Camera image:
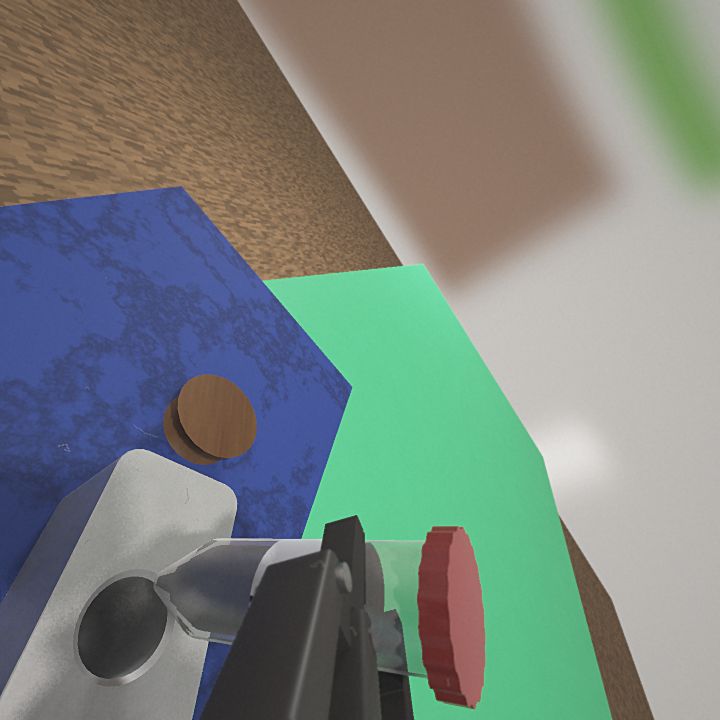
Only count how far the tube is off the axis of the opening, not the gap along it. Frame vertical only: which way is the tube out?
Toward the top

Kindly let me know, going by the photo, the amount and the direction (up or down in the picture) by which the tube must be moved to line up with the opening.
Down, 8.8 mm

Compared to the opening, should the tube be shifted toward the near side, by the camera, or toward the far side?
Toward the near side, 7.2 mm.

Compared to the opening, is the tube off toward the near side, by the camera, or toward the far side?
Toward the far side, 7.2 mm.

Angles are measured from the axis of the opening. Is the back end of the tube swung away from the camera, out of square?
Yes

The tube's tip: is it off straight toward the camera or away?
Toward, by 6°.

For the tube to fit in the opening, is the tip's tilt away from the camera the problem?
No

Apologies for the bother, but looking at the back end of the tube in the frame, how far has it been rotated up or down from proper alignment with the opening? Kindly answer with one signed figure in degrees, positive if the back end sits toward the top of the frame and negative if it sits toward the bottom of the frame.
-17°
